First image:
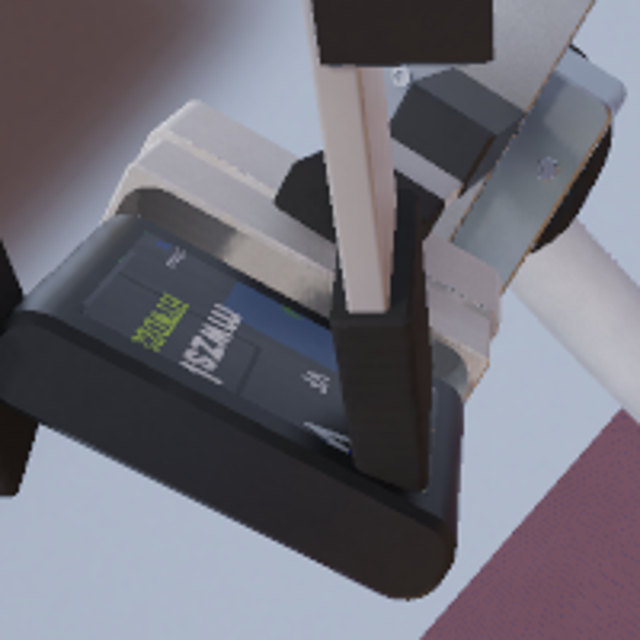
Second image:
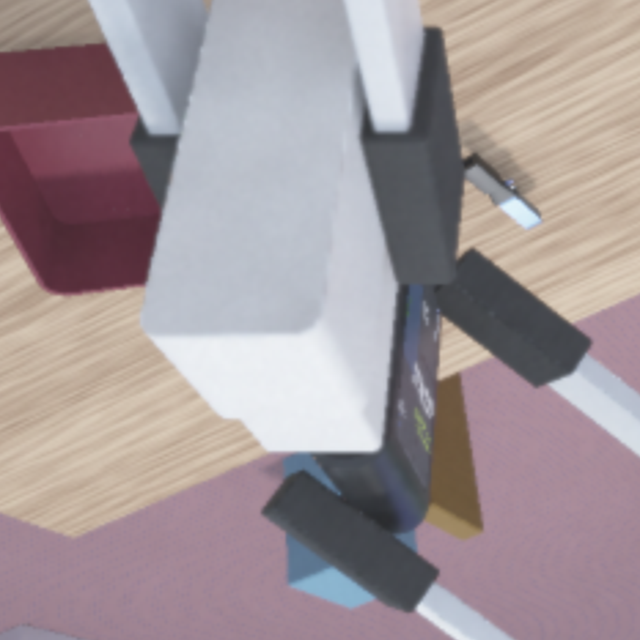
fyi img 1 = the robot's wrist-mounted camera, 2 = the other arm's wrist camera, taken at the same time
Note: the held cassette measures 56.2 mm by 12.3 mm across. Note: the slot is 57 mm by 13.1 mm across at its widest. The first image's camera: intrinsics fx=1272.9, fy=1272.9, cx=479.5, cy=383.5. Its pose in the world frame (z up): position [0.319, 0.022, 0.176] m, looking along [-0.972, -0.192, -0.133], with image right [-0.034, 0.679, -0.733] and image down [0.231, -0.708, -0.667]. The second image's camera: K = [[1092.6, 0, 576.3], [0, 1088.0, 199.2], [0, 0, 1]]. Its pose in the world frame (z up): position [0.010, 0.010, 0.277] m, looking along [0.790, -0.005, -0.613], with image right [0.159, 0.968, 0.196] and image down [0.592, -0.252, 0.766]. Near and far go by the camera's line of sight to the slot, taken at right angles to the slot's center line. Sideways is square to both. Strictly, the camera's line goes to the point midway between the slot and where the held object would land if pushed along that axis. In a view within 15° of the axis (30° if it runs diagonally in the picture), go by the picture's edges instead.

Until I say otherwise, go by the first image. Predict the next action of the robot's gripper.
It's lined up and straight, so guide it straight in.
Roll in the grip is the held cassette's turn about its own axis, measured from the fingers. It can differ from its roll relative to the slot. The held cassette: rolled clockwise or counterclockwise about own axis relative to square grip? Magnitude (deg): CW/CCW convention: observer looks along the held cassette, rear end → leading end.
Clockwise, 32°
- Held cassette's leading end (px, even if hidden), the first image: (281, 336)
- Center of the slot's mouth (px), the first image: (292, 307)
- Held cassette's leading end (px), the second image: (363, 287)
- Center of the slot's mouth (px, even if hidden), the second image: (347, 253)
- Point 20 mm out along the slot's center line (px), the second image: (373, 311)
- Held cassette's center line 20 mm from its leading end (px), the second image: (386, 339)
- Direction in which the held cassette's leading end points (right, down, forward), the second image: [-0.03, -0.51, -0.86]
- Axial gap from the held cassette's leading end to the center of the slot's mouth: 11.7 mm
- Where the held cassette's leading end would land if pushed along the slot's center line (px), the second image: (347, 252)
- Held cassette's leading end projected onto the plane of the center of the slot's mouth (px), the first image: (293, 308)
